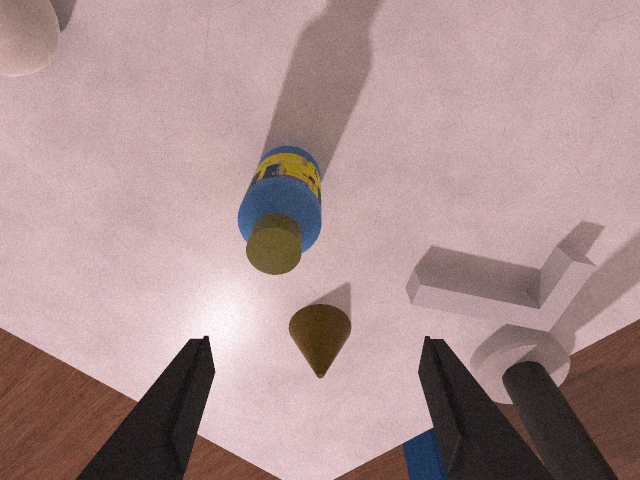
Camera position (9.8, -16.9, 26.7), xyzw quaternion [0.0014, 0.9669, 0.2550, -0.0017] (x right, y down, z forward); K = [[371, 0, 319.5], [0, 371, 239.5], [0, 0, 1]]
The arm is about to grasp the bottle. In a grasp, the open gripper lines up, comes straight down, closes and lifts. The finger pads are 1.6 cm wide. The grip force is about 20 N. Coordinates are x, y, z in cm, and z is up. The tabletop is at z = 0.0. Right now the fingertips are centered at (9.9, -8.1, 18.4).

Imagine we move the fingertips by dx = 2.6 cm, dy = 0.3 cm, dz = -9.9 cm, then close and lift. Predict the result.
It's held firmly, and lifts cleanly.

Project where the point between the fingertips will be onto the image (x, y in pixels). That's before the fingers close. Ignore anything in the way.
(269, 221)

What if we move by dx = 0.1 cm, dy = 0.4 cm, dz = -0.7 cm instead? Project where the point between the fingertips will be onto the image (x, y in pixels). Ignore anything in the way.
(313, 347)

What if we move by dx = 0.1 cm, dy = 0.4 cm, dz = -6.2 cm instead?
(315, 257)

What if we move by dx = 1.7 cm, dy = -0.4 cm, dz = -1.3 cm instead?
(265, 314)

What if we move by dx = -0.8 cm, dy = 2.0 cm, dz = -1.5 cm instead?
(338, 360)

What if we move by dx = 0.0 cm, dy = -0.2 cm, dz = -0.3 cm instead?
(316, 340)

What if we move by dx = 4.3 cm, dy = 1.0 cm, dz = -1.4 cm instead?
(195, 343)

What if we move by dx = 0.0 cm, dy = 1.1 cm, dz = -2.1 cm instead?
(317, 332)

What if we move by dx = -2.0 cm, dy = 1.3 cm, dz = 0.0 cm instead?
(377, 382)
